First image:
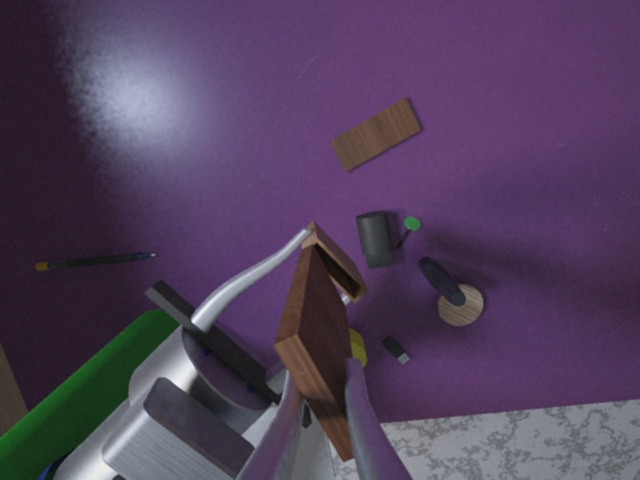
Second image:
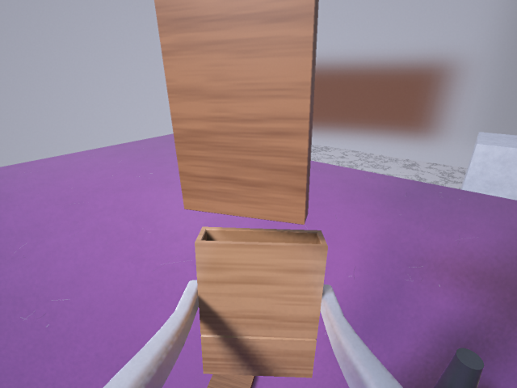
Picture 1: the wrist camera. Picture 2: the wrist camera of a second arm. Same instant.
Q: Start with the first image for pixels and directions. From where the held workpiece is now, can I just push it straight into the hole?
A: No. Swing the held workpiece's tail end 4° right, pivoting on its tip. Turn it 17° counterclockwise, as seen from its tail end. Move the held workpiece 7.3 mm right and 2.0 mm away from the camera. Then push it straight in.

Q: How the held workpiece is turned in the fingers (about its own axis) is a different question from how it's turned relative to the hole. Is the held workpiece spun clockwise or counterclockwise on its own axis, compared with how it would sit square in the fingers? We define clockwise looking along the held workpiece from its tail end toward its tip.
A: counterclockwise
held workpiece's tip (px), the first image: [323, 278]
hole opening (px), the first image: [336, 271]
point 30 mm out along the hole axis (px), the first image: [342, 291]
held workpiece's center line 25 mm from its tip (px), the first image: [323, 296]
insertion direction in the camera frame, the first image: [-0.05, -0.22, 0.97]
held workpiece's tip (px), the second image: [244, 212]
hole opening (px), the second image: [261, 236]
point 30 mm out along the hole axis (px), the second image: [263, 145]
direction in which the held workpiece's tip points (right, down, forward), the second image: [0.02, 0.92, 0.39]
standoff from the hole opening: 10.9 mm
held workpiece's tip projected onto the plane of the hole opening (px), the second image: [244, 243]
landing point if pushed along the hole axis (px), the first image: [322, 271]
